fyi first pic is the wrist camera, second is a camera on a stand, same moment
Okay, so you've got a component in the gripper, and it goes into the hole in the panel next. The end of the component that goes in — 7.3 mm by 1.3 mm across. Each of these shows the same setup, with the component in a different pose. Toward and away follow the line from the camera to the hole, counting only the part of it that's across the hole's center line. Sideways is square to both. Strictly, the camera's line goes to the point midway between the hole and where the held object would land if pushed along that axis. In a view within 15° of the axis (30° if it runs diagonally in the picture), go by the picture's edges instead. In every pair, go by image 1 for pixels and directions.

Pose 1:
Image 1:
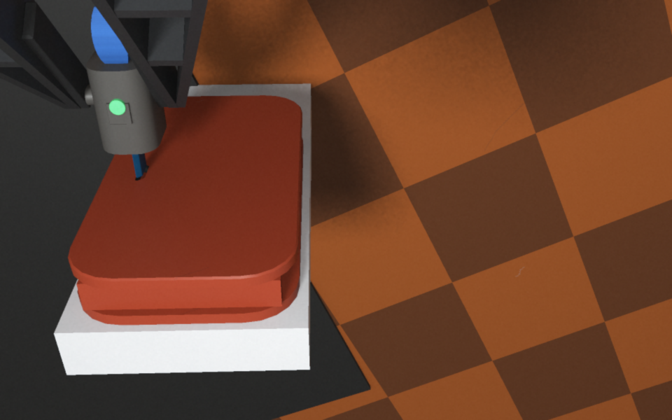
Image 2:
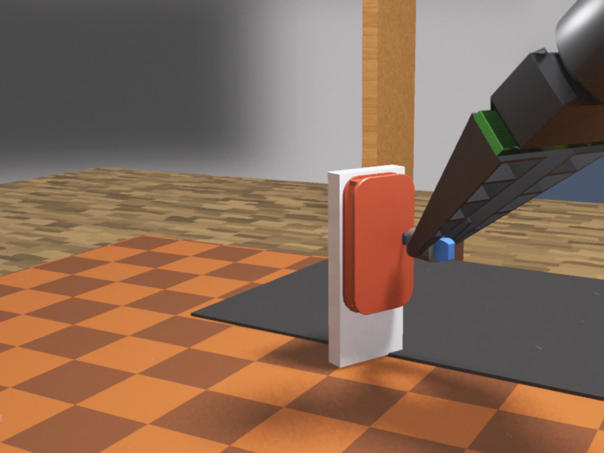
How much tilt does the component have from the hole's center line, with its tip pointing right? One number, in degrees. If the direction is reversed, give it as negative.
0

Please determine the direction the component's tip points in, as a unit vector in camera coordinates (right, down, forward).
[0.00, 0.83, 0.56]

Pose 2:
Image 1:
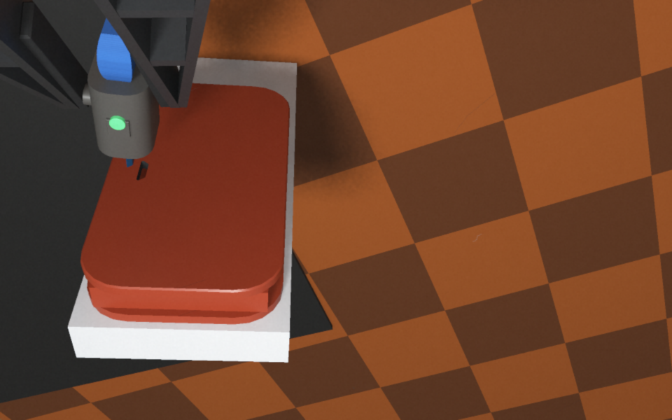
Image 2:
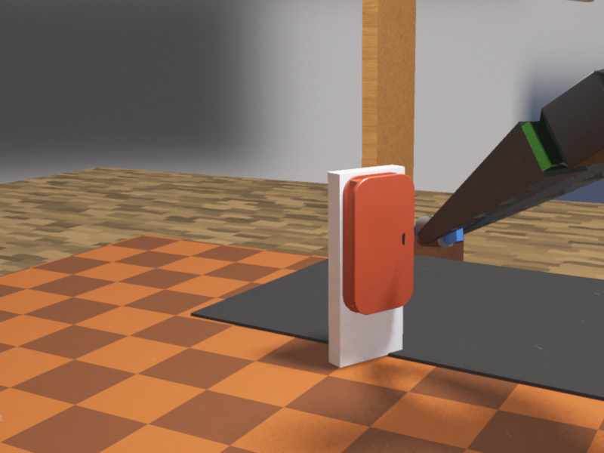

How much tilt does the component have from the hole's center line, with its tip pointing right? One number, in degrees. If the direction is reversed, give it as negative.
-2

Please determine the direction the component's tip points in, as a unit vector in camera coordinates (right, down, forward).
[-0.16, 0.61, 0.77]

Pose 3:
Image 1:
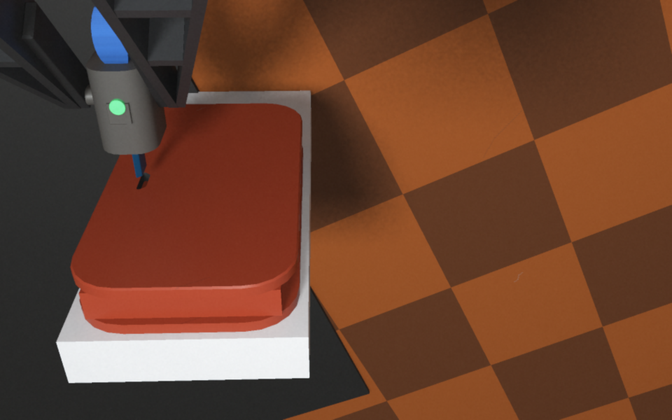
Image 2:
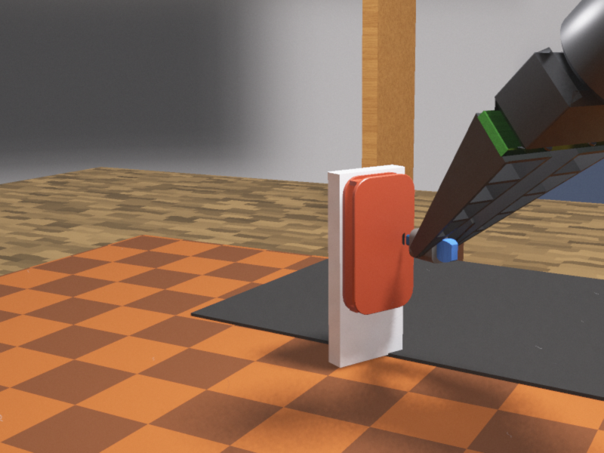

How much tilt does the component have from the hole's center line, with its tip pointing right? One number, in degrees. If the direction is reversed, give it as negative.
0

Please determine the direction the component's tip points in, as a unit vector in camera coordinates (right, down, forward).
[0.00, 0.83, 0.56]

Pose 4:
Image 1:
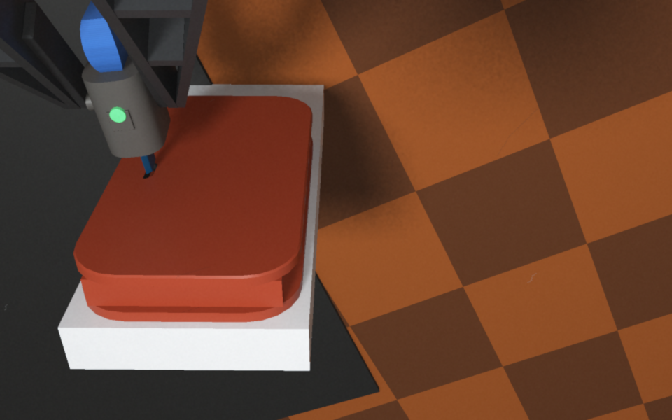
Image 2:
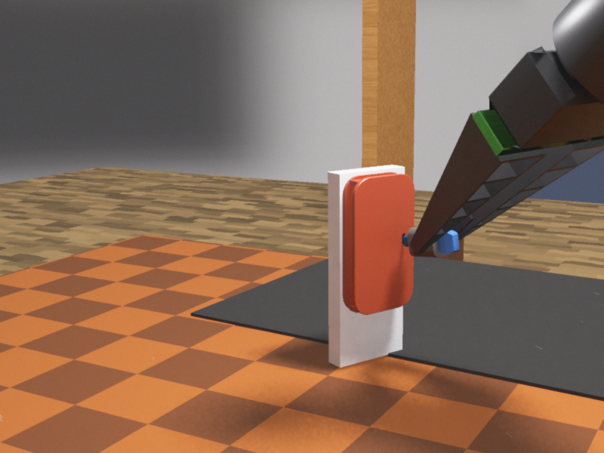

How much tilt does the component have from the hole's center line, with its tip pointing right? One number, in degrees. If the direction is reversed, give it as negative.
7

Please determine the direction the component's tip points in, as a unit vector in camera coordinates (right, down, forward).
[0.09, 0.73, 0.67]

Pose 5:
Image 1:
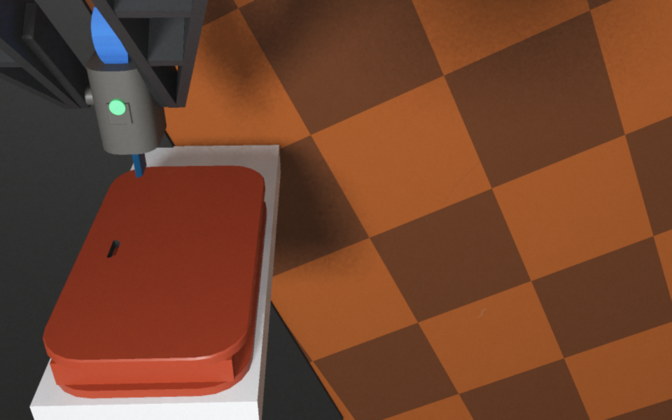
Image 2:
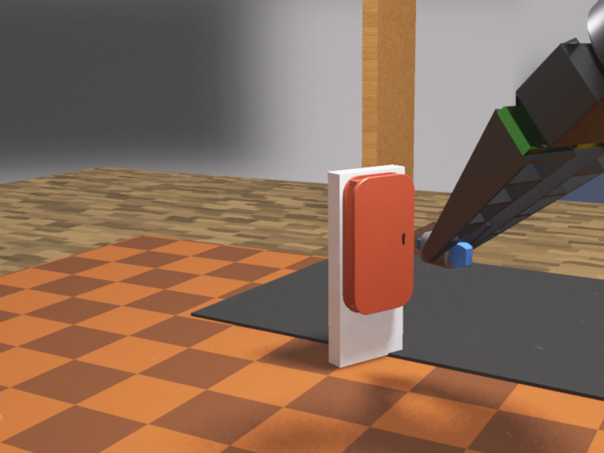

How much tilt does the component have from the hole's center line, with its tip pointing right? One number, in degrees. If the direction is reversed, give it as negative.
0

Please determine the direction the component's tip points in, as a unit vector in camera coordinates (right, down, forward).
[0.00, 0.83, 0.56]
